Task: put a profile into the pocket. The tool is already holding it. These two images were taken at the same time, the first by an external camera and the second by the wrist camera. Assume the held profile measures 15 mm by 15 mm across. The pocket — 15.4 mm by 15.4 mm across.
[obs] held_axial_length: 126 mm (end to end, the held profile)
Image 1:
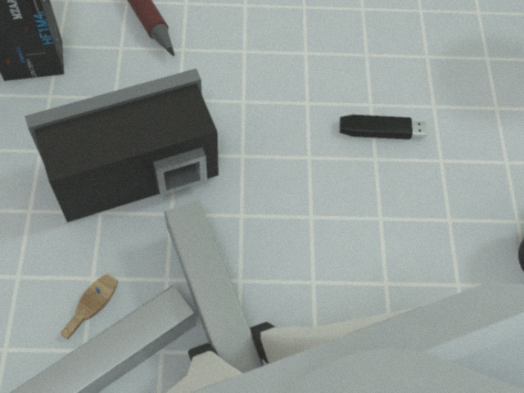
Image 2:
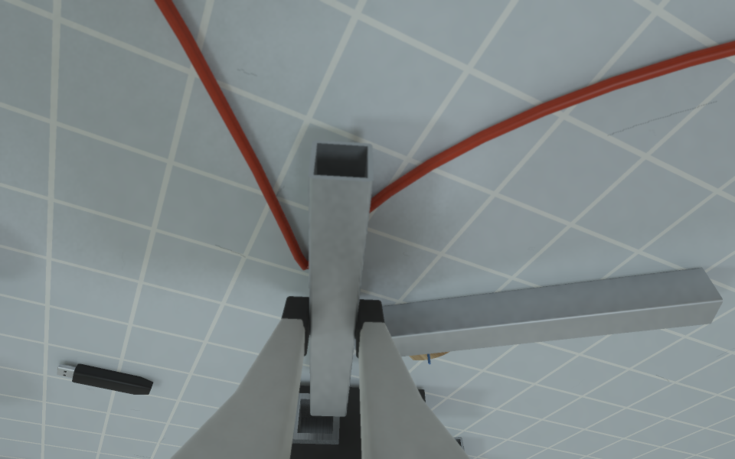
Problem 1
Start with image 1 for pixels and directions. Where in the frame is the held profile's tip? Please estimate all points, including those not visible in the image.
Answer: (183, 214)
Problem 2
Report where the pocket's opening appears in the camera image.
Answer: (182, 176)
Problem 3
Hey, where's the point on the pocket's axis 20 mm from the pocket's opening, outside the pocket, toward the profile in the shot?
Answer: (198, 216)
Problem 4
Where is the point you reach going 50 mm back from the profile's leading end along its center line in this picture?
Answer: (224, 325)
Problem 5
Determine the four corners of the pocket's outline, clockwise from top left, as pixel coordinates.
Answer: (163, 172), (199, 161), (200, 180), (166, 190)
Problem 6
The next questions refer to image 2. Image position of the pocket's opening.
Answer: (316, 415)
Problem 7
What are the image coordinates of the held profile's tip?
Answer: (329, 398)
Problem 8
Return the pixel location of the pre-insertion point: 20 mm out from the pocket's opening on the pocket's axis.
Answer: (316, 395)
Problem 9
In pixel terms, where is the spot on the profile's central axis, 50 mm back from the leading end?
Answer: (332, 333)
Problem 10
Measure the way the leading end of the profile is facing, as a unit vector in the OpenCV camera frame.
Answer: [-0.08, 0.70, 0.71]
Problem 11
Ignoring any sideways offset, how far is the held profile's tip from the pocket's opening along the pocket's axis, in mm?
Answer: 17 mm
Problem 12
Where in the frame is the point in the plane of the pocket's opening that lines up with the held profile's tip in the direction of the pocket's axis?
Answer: (328, 415)
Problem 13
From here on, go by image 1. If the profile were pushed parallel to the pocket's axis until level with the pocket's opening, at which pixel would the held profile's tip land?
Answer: (170, 180)
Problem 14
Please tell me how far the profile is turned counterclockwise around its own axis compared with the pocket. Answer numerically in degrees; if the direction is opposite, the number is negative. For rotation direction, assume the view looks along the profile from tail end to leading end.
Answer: 0
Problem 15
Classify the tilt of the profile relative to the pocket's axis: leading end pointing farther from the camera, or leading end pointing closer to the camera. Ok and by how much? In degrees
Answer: 0°
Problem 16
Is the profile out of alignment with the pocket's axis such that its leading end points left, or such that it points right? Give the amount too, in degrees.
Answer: 0°
